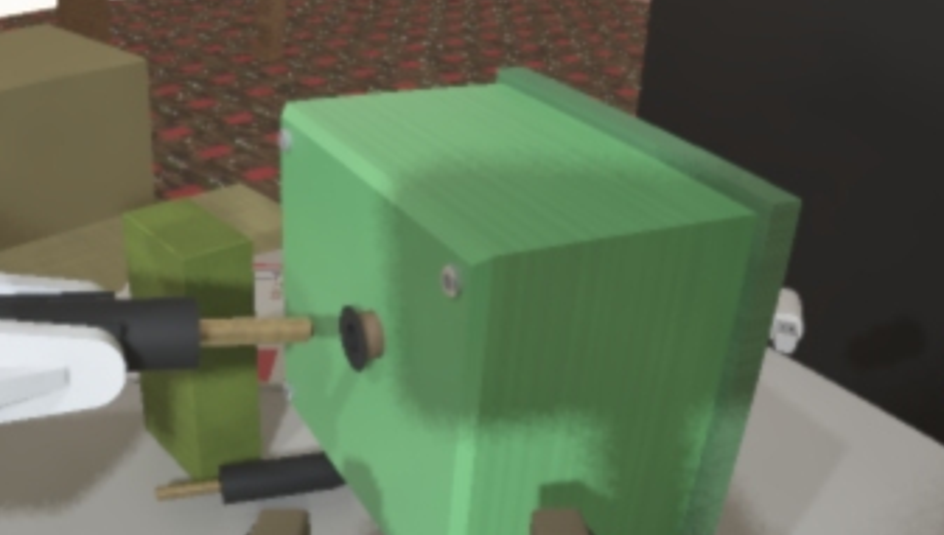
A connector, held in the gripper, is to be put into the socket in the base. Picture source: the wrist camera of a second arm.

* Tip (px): (311, 329)
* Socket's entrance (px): (352, 338)
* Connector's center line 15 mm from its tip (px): (214, 332)
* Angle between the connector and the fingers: 0°
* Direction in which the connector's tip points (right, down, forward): [0.92, -0.04, 0.38]
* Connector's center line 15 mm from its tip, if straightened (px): (217, 348)
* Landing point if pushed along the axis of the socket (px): (352, 321)
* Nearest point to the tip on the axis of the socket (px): (312, 346)

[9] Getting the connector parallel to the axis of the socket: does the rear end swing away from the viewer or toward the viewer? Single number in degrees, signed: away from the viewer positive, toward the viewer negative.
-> -2

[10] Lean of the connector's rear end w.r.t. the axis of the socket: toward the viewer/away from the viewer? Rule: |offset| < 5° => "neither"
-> neither

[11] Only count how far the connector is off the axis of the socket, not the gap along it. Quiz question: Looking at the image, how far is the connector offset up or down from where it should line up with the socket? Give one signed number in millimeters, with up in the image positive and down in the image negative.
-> +2.6 mm

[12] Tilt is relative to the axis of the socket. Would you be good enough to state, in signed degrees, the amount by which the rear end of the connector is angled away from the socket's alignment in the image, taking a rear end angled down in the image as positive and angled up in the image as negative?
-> -9°
